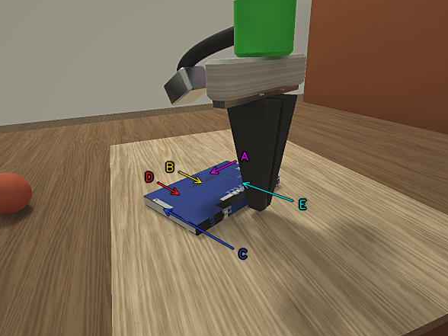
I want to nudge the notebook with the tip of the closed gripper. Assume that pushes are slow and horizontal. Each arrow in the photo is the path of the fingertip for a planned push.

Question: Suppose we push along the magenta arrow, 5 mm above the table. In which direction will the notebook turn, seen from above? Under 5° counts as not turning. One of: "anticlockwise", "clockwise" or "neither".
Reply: anticlockwise
